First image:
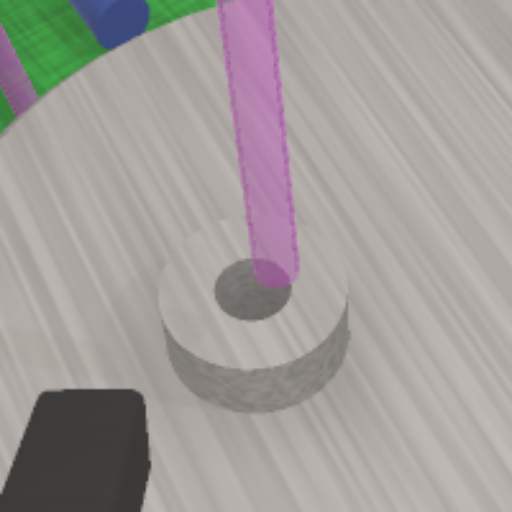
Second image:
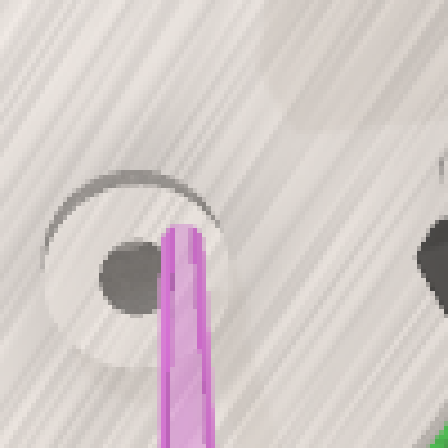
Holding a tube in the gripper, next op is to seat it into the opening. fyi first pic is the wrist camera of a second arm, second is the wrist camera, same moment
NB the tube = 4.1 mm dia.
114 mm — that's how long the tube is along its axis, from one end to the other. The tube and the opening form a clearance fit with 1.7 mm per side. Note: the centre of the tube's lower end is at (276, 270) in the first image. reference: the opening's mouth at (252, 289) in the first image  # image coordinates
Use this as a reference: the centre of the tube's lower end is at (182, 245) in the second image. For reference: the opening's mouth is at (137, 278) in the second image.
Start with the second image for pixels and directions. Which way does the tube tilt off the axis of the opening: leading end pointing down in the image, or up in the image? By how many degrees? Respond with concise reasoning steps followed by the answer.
Leading end at (182, 245)
30 mm back along its center line: (185, 350)
If it were straight, that would be at (207, 325)
The difference has a component of 26.1 px down in the image
At about 12.13 px/mm, that's 26.1 / 12.13 = 2.2 mm
Its tail end leans asin(2.2 / 30) = 4° that way, so its leading end points up in the image
So: up, 4°
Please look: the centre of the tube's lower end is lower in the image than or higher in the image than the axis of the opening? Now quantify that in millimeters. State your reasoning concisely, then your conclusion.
Leading end at (182, 245), opening at (137, 278)
Gap along the axis ≈ 11.2 mm
Pushed straight in, it lands at (174, 220)
Its miss has a component of 56.9 px up in the image
Scale that way ≈ 9.97 px/mm
Offset = 56.9 / 9.97 = 5.7 mm
So: higher, 5.7 mm
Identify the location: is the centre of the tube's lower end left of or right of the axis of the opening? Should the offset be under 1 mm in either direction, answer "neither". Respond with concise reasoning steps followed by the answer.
Leading end at (182, 245), opening at (137, 278)
Gap along the axis ≈ 11.2 mm
Pushed straight in, it lands at (174, 220)
Its miss has a component of 36.8 px right
Scale that way ≈ 10.14 px/mm
Offset = 36.8 / 10.14 = 3.6 mm
So: right
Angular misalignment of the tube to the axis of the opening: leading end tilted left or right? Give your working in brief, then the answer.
Leading end at (182, 245)
30 mm back along its center line: (185, 350)
If it were straight, that would be at (207, 325)
The difference has a component of 22.4 px left
At about 12.51 px/mm, that's 22.4 / 12.51 = 1.8 mm
Its tail end leans asin(1.8 / 30) = 3° that way, so its leading end points right
So: right
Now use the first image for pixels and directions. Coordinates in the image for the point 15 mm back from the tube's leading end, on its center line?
(262, 148)
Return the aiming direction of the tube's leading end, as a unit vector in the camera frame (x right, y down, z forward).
[0.08, 0.67, 0.74]
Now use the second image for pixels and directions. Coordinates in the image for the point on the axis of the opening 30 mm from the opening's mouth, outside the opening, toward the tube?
(154, 357)
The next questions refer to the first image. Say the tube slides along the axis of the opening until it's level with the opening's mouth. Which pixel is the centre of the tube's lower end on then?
(282, 340)
